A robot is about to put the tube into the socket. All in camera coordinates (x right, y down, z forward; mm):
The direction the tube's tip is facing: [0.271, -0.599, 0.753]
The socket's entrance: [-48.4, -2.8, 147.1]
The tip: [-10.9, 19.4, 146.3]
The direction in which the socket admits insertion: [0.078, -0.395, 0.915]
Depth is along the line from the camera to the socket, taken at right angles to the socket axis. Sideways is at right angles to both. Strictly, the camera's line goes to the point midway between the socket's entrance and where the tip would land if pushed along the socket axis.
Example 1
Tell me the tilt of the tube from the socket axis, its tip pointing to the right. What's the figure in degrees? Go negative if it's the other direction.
+2

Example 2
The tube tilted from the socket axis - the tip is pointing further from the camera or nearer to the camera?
Nearer

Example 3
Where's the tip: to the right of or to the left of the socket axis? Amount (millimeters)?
43 mm right
